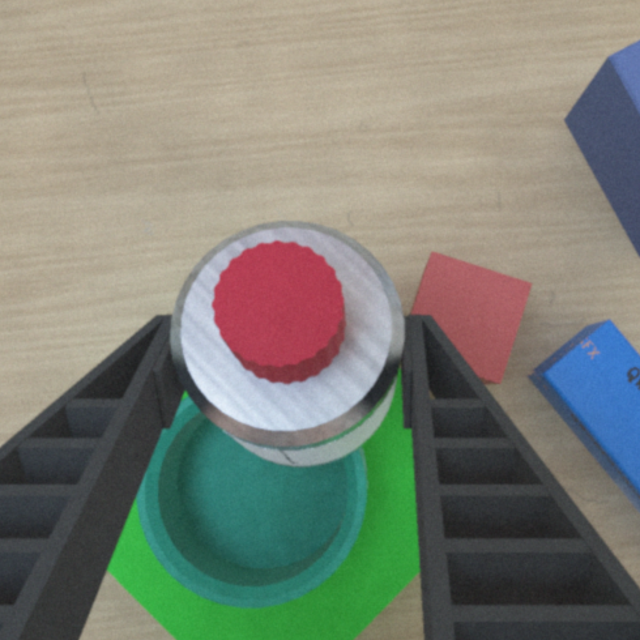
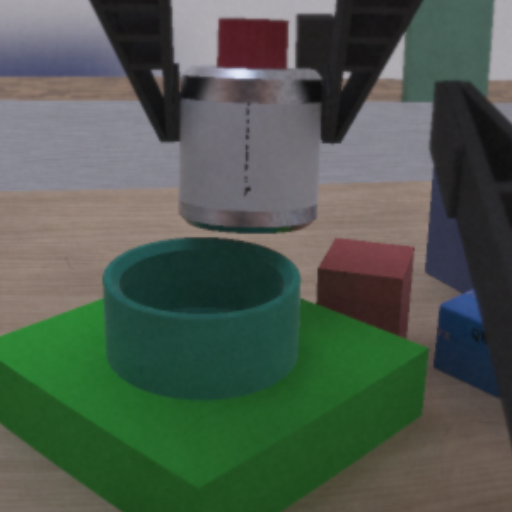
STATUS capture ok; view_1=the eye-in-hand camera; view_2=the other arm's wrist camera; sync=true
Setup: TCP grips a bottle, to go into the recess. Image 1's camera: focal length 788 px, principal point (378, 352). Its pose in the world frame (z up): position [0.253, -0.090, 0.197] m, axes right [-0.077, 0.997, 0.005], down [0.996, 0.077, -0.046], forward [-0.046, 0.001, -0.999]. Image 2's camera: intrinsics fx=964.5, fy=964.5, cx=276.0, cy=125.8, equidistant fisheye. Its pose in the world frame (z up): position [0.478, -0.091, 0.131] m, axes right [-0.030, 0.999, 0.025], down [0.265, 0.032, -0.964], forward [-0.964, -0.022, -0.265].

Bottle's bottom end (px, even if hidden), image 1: (305, 377)
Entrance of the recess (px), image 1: (251, 491)
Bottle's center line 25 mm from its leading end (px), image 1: (294, 347)
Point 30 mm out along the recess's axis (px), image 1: (221, 516)
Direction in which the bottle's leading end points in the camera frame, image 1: [-0.02, 0.23, 0.97]
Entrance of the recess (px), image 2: (201, 273)
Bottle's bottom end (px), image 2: (247, 221)
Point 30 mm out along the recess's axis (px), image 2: (201, 148)
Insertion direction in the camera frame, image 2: [-0.03, 0.96, 0.27]
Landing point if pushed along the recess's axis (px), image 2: (247, 237)
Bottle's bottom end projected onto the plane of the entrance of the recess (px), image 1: (306, 378)
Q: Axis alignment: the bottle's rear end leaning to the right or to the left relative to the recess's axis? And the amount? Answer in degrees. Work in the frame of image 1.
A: 1 degree right
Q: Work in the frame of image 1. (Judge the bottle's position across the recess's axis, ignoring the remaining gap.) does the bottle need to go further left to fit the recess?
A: yes
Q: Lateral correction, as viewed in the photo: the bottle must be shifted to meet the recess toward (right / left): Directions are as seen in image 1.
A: Left
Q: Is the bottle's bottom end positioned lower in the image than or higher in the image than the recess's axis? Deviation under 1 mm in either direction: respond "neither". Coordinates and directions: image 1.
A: Higher
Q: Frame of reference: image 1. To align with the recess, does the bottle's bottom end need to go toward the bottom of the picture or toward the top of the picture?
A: Down
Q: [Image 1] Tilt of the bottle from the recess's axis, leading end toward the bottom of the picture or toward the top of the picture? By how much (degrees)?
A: 11 degrees down
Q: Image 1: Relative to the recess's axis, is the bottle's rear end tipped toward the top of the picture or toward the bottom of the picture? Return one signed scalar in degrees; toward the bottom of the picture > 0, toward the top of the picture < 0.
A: -11
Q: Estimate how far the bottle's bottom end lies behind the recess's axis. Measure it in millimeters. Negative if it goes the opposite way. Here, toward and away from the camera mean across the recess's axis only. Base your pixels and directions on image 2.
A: 22.5
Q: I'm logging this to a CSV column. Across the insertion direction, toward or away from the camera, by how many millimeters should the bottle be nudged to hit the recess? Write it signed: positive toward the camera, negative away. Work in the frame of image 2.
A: 22.5
